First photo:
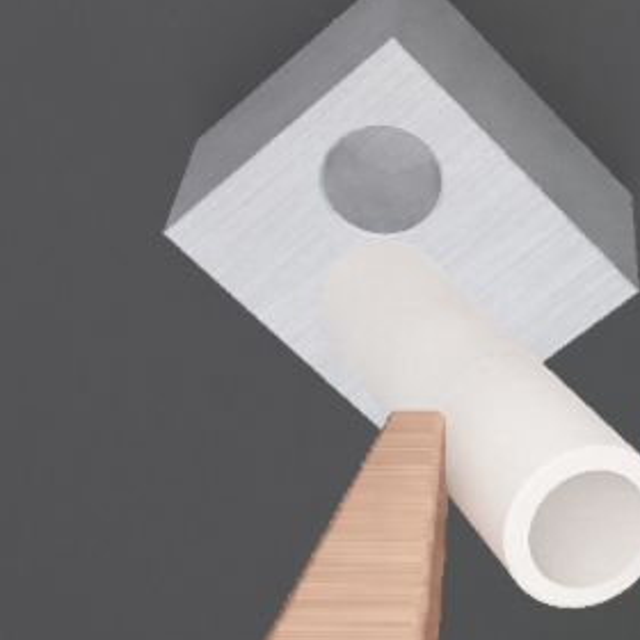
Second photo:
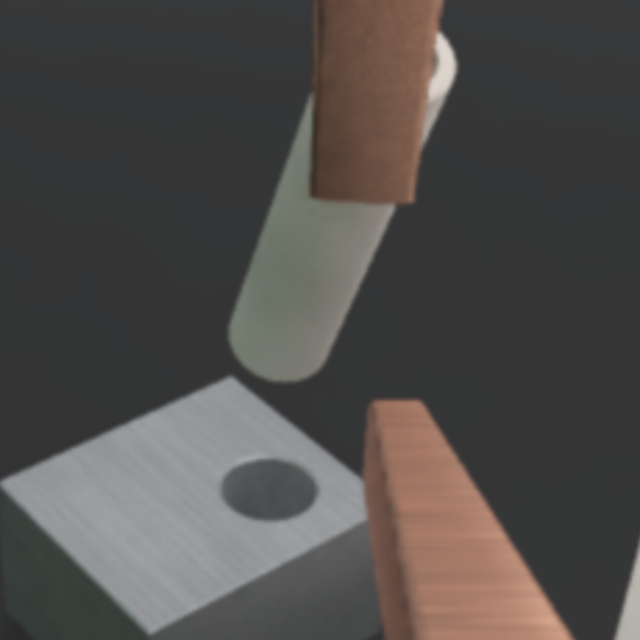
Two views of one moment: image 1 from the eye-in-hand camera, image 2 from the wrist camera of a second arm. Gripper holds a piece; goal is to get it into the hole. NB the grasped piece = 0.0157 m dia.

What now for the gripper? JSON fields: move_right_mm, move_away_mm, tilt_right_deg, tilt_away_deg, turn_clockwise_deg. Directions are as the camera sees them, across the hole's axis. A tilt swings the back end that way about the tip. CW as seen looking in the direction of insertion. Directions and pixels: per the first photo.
{"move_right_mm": -2.4, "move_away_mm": 0.9, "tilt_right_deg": -18, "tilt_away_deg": 15, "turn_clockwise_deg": 0}
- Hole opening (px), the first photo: (381, 183)
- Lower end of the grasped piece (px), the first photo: (382, 302)
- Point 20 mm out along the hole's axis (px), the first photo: (369, 255)
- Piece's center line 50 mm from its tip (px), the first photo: (525, 460)
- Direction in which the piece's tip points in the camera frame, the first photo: [-0.35, -0.34, 0.87]
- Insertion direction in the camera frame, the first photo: [0.00, -0.54, 0.84]
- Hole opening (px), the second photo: (268, 487)
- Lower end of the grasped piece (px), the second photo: (279, 337)
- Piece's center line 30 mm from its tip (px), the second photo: (324, 225)
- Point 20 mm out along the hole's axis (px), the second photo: (273, 392)
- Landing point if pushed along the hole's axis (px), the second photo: (271, 497)
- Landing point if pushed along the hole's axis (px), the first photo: (400, 180)
